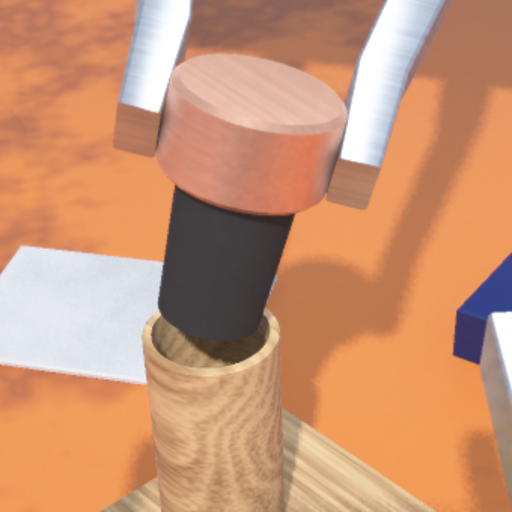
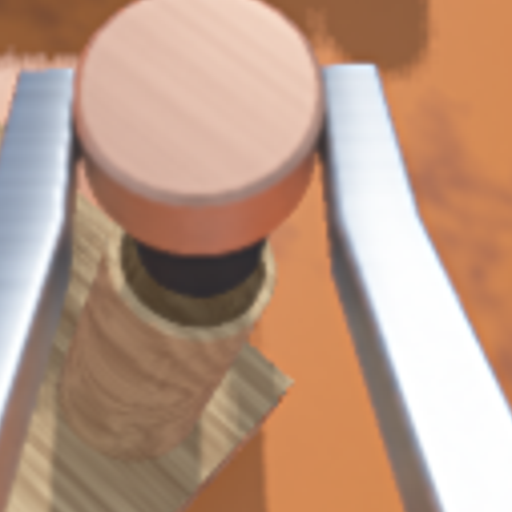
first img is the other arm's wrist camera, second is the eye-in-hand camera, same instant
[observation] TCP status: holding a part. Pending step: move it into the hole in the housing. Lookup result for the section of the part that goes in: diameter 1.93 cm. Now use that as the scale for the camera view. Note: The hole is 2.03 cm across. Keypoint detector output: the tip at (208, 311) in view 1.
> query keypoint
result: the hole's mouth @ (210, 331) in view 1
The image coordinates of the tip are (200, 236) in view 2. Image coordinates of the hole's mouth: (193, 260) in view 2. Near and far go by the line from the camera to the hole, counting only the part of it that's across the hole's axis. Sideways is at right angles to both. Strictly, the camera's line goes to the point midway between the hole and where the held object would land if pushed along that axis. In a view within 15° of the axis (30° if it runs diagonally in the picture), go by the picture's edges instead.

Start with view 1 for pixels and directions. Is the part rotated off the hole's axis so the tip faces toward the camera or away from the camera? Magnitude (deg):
Toward, 4 degrees
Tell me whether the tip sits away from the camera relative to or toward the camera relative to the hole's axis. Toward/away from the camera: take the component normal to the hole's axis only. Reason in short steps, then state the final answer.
View 1: tip at (208, 311), hole at (210, 331)
View 2: tip at (200, 236), hole at (193, 260)
Let g be the gap along the axis, d the offset away from view 1's camera, and s the offset to the right in view 1
s ≈ -0.1 mm
In view 1 it looks 3.2 mm out along the axis: 0.8 g + 0.59 d = 3.2
In view 2 it looks 3.2 mm out along the axis: 0.53 g - 0.7 d - 0.48 s = 3.2
Solving: g = 4.7 mm, d = -0.9 mm
Answer: Toward
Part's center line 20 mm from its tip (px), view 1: (233, 205)
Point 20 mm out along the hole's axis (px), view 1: (203, 230)
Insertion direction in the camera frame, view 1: [0.05, 0.76, 0.64]
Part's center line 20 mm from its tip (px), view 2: (199, 169)
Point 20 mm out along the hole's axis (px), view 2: (230, 182)
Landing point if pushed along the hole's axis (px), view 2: (192, 253)
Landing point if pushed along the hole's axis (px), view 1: (210, 334)
